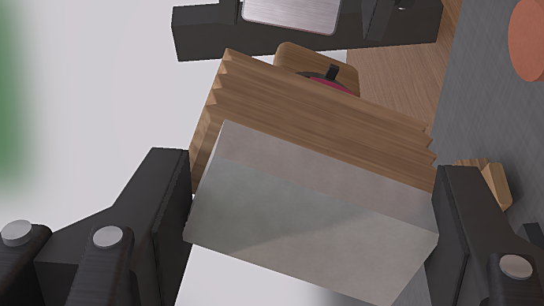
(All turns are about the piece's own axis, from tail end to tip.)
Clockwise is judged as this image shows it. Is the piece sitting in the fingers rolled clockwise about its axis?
Yes

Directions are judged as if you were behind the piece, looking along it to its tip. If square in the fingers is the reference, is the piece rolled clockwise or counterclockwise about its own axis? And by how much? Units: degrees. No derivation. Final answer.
20° clockwise

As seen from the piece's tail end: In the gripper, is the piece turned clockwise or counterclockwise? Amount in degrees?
20° clockwise

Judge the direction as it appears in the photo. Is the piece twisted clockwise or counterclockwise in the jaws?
Clockwise
